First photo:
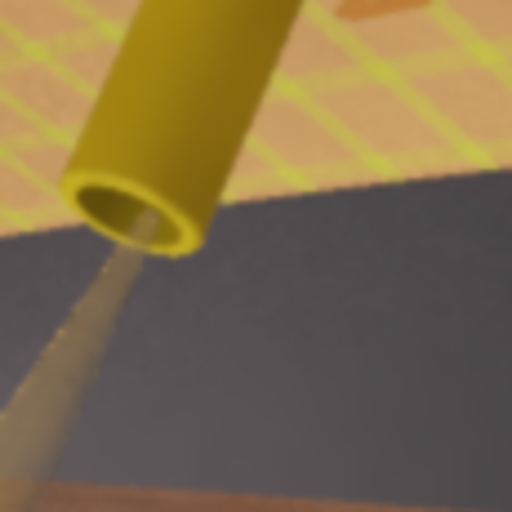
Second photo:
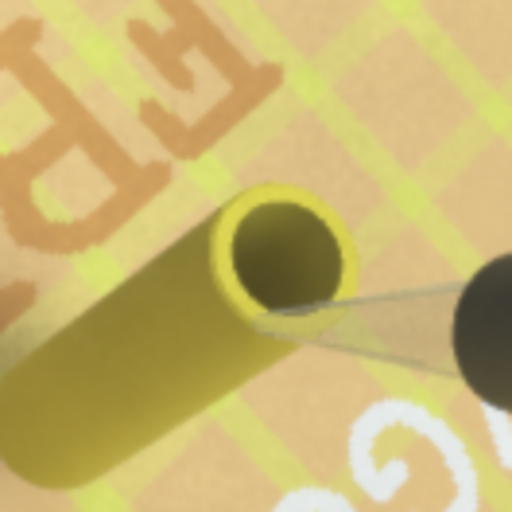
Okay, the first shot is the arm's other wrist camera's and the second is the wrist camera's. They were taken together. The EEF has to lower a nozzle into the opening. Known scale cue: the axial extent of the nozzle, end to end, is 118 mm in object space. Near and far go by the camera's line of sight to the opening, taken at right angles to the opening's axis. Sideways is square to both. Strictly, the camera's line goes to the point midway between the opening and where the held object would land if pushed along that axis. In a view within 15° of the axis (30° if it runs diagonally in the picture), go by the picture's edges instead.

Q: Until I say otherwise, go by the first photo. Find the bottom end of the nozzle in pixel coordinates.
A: [151, 216]
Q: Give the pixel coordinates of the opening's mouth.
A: [128, 216]
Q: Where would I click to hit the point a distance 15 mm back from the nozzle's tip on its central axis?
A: [87, 333]
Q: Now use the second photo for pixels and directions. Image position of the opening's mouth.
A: [287, 258]
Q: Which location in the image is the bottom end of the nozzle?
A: [261, 323]
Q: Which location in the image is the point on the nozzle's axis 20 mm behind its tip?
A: [366, 326]
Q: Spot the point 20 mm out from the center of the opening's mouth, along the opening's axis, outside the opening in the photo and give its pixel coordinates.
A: [395, 181]
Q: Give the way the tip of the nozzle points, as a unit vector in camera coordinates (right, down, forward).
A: [-0.61, 0.07, 0.79]
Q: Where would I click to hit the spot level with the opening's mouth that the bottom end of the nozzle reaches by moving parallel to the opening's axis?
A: [250, 330]
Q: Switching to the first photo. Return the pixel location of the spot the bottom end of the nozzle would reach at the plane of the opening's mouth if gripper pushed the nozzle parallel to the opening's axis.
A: [160, 195]
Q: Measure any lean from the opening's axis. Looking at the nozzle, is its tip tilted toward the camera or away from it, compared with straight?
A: away
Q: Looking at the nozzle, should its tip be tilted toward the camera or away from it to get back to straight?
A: toward
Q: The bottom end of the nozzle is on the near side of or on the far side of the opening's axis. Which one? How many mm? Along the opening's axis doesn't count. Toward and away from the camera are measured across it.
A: 7.6 mm to the near side
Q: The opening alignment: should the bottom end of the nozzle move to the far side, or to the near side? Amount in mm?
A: 7.6 mm to the far side
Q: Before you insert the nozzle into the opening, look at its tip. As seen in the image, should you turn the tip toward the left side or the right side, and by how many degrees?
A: The left side, 3.7 degrees
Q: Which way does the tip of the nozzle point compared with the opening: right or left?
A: Right
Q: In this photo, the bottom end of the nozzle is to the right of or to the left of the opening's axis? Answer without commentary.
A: Right
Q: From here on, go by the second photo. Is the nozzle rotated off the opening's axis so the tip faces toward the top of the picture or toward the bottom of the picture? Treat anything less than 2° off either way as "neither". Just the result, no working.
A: Up
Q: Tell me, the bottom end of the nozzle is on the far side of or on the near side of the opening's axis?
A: Near side
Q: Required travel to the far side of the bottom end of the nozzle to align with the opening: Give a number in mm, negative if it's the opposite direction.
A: 7.1
